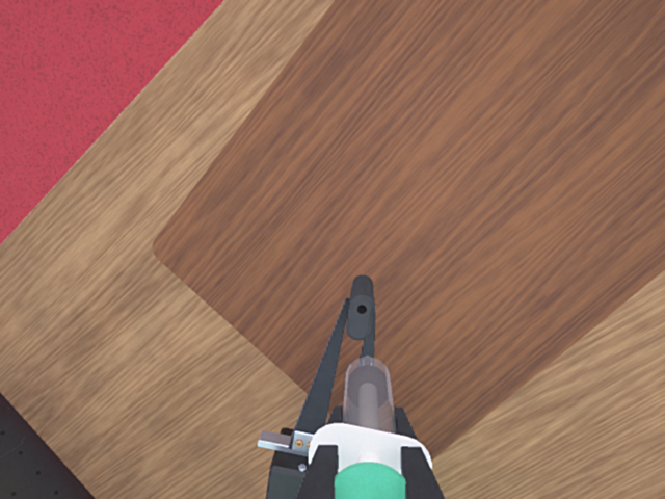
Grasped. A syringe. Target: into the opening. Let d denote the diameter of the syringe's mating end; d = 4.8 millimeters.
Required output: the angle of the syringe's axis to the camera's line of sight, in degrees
27 deg
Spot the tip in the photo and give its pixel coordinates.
[367, 359]
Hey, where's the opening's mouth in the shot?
[361, 309]
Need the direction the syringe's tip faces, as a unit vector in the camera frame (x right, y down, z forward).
[0.08, -0.20, 0.98]
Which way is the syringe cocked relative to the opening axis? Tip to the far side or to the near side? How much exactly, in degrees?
0 deg
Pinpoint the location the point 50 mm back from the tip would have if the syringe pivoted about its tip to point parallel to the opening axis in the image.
[368, 423]
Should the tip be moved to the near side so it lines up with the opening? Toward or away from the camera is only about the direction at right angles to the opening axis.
yes
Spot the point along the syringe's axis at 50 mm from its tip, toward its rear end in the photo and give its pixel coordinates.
[368, 423]
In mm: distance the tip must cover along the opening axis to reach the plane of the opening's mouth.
25.8 mm
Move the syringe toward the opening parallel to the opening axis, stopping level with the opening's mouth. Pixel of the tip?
[366, 337]
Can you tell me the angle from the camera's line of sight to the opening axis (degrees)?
20 deg
